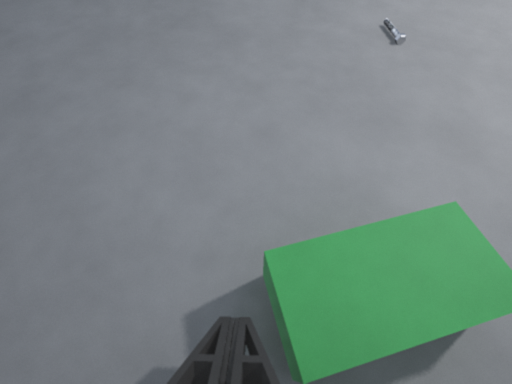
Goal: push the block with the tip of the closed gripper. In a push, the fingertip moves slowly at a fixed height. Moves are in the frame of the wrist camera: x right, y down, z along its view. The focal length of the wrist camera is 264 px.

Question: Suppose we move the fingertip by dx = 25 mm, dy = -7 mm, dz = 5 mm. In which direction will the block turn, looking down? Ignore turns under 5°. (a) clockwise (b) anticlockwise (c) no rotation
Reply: c

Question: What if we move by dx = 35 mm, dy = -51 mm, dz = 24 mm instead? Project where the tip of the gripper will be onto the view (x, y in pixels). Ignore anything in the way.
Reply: (307, 202)

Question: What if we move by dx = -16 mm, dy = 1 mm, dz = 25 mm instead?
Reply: (208, 303)

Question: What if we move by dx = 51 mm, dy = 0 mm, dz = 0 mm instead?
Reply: (356, 326)
